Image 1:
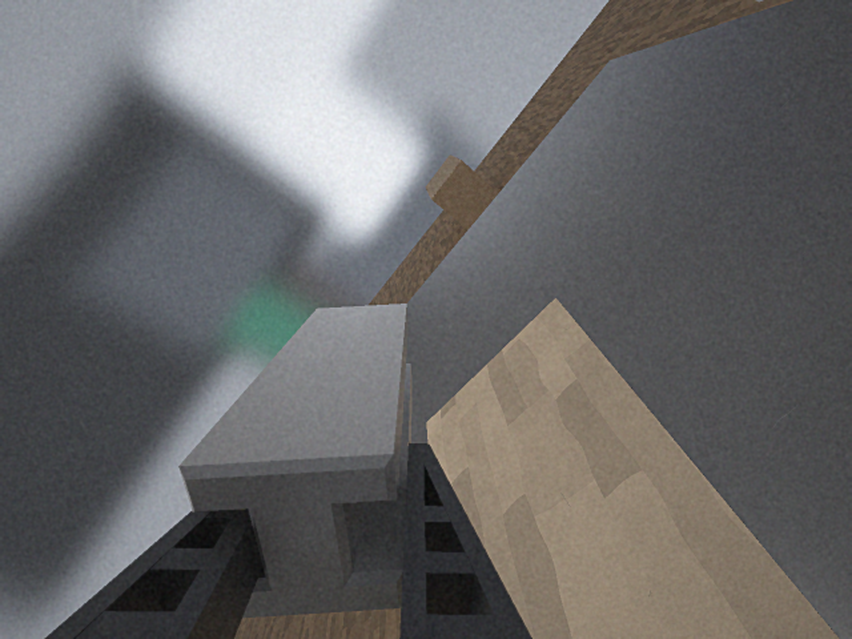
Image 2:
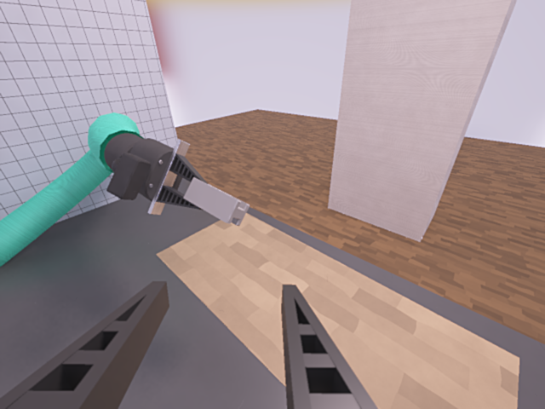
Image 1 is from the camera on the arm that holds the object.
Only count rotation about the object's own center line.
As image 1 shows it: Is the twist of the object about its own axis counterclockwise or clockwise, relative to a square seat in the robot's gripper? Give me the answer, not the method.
Counterclockwise
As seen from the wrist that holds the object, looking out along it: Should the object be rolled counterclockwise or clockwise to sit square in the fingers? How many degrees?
5 degrees clockwise
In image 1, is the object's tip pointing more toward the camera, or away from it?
Away
